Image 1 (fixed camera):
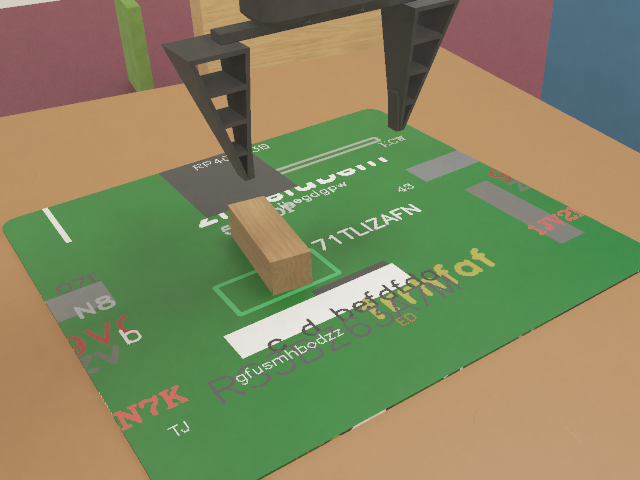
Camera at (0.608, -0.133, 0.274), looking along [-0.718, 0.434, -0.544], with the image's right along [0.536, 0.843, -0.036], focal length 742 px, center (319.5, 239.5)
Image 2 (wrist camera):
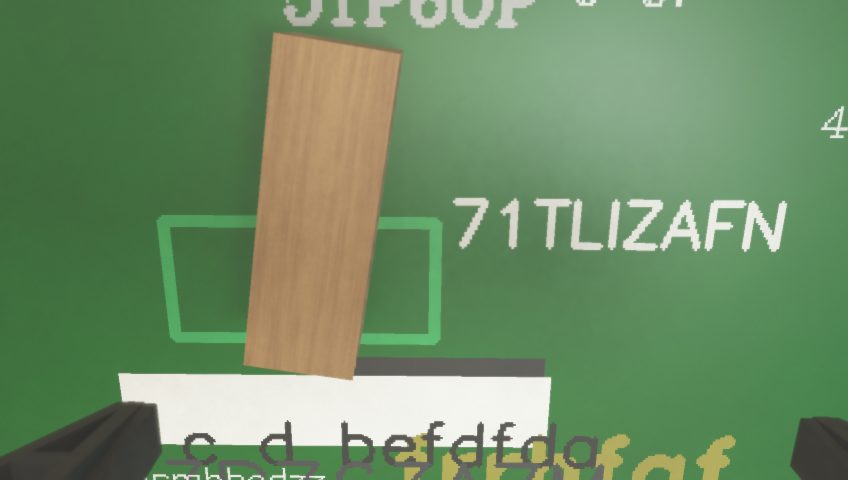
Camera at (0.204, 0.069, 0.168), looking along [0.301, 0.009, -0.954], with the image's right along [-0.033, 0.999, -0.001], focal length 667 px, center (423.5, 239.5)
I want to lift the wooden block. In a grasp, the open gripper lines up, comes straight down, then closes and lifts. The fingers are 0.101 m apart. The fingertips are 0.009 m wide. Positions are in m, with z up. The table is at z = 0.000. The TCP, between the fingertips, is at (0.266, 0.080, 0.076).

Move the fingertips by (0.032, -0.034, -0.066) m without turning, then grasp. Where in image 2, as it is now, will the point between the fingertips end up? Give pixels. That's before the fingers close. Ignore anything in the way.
(324, 390)

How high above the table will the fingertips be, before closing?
0.009 m

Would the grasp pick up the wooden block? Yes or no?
No

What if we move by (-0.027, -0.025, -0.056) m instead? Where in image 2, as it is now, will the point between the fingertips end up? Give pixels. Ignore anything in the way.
(357, 185)

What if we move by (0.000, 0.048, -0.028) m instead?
(709, 361)

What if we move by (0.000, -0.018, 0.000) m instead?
(364, 430)

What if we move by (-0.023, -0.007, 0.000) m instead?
(441, 299)

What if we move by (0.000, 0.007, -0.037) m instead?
(497, 334)
